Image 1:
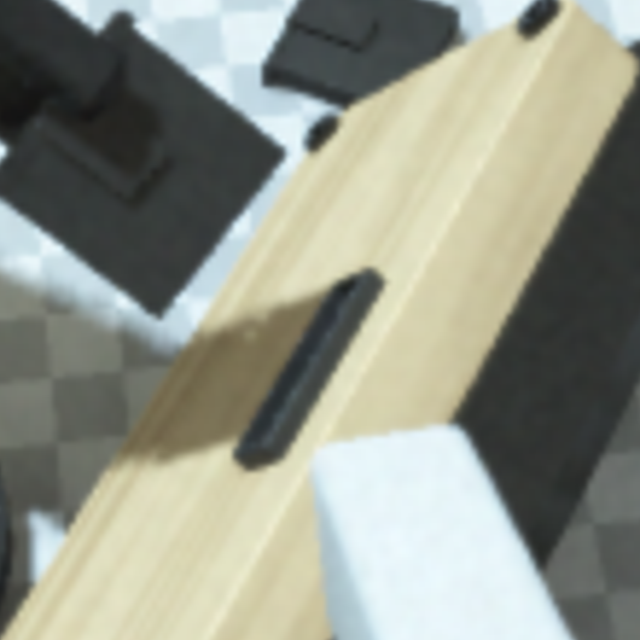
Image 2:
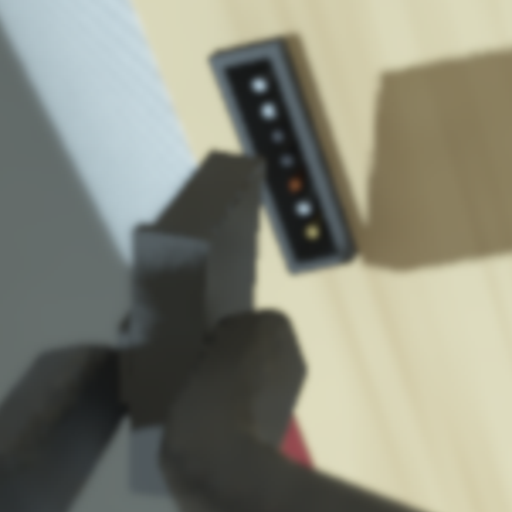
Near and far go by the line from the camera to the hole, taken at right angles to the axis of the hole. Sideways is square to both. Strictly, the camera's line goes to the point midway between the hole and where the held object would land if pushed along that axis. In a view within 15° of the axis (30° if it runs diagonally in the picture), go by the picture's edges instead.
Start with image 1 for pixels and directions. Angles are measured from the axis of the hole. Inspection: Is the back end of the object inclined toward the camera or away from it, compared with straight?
The back end is inclined 2° away from the camera.
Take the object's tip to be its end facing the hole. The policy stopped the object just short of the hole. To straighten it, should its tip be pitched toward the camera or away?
Its tip should be pitched away from the camera.
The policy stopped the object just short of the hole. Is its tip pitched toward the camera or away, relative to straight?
Its tip is pitched toward the camera.
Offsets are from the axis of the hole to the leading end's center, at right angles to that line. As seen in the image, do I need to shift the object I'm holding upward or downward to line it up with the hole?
downward
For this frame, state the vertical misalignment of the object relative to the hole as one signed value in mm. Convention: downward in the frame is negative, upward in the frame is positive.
+5.3 mm
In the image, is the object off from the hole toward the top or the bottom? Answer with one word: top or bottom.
top
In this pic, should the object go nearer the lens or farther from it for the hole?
Farther
